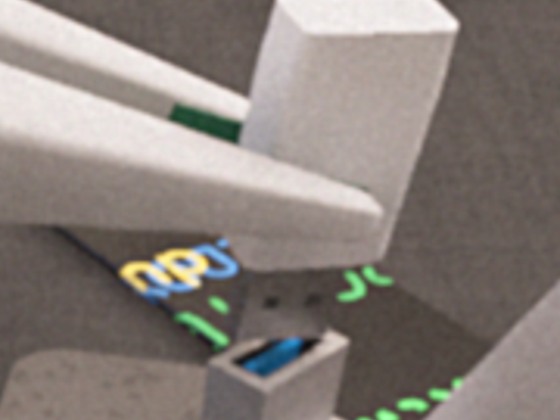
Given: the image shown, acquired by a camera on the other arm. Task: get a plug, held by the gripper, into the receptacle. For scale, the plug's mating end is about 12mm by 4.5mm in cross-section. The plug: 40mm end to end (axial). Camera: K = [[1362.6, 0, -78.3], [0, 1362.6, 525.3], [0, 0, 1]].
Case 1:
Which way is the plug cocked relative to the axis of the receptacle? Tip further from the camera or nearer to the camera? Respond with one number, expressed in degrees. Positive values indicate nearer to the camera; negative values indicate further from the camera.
-3
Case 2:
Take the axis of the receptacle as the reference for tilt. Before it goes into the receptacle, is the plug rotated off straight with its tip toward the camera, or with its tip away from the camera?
It's rotated with its tip away from the camera.
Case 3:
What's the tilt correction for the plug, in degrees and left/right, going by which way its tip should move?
5° right
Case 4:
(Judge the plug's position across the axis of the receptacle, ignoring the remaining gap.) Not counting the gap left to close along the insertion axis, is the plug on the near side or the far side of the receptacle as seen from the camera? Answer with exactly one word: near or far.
far
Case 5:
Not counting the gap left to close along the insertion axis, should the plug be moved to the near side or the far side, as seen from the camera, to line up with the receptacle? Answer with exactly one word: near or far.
near
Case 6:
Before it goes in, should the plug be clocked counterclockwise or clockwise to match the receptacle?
counterclockwise
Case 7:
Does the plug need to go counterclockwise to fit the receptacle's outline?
Yes
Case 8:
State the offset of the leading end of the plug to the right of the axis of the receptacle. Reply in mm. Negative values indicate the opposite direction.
-1.1
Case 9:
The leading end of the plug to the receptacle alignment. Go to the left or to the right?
Right
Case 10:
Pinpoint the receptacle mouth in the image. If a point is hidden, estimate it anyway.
(279, 351)
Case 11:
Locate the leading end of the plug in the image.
(274, 329)
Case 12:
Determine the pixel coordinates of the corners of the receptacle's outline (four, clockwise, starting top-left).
(231, 362), (294, 324), (327, 340), (263, 379)
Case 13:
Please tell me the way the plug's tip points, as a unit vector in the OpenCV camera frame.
[-0.05, 0.71, 0.70]
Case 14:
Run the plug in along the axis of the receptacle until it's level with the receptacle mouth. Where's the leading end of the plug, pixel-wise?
(271, 342)
